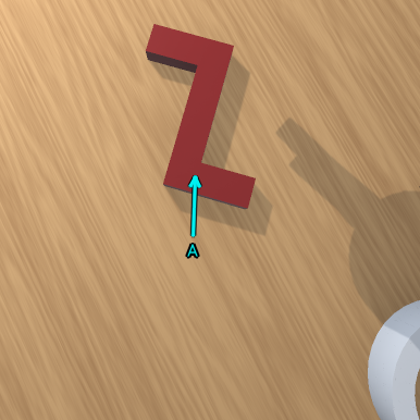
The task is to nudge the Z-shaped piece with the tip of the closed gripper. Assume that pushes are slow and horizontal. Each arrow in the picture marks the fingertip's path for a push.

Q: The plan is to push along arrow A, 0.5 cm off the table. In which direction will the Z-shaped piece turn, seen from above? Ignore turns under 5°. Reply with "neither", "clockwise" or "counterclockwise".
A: neither
